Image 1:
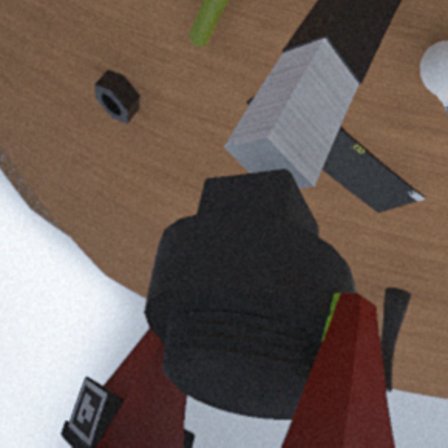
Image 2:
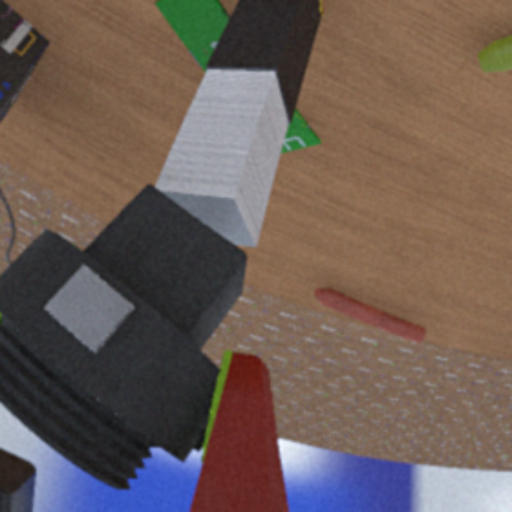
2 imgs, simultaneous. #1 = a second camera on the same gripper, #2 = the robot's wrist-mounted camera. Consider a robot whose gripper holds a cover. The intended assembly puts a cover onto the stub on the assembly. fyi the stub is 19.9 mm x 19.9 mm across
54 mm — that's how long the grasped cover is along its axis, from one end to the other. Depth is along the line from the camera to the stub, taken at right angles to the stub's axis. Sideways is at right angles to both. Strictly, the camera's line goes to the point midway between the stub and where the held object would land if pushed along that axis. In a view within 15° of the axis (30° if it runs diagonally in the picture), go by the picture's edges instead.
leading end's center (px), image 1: (262, 205)
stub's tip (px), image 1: (268, 167)
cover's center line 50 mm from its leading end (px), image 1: (253, 378)
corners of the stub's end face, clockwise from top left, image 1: (224, 146), (267, 137), (314, 186), (269, 192)
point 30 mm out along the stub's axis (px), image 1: (225, 258)
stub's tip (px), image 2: (206, 219)
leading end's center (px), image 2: (196, 242)
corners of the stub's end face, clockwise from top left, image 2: (154, 189), (233, 198), (256, 247), (182, 238)
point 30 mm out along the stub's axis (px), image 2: (171, 333)
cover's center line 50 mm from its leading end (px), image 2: (53, 414)
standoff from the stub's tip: 0.0094 m
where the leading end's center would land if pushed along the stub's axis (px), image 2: (207, 208)
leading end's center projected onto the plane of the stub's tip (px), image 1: (275, 179)

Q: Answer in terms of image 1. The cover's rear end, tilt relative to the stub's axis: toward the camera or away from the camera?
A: toward

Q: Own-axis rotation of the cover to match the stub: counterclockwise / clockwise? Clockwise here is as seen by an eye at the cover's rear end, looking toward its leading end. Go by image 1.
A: counterclockwise

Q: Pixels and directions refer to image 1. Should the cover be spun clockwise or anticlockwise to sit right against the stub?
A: anticlockwise

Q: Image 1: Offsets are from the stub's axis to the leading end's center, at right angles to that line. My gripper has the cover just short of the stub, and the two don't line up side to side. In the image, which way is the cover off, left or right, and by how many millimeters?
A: Right, 3.2 mm

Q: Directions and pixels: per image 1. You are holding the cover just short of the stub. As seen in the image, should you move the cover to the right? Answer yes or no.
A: No

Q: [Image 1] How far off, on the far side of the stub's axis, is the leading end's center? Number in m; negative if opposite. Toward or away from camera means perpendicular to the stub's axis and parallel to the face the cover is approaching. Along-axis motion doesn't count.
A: 0.0043

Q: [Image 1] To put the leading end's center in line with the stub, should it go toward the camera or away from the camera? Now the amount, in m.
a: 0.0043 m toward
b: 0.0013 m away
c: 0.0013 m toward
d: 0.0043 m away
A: a

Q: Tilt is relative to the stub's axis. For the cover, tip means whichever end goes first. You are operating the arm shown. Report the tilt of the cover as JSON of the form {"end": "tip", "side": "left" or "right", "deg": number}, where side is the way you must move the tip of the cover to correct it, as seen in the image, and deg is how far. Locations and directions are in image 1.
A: {"end": "tip", "side": "right", "deg": 13}

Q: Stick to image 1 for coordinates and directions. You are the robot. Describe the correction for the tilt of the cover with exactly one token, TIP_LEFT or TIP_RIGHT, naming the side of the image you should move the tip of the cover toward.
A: TIP_RIGHT

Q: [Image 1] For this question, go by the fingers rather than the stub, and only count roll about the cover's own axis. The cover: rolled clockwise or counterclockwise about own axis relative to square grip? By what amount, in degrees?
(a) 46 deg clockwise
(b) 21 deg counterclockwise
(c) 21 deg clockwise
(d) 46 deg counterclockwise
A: c
